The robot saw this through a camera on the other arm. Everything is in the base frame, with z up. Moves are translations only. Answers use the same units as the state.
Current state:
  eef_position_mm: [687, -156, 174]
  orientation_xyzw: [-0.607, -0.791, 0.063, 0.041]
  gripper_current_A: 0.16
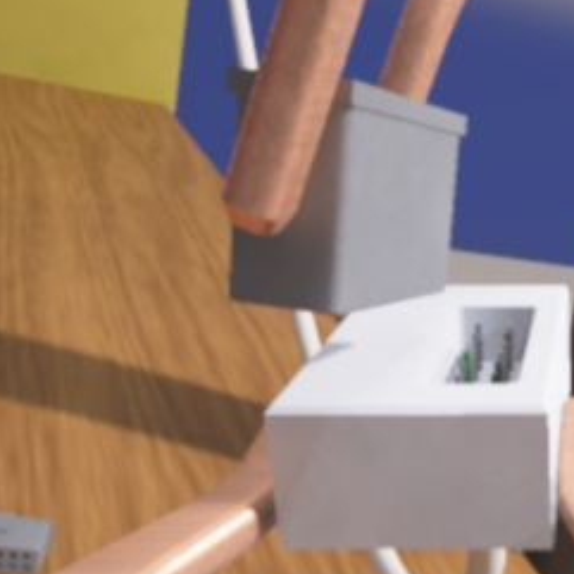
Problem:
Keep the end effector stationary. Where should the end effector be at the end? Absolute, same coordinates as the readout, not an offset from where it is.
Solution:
[687, -156, 174]
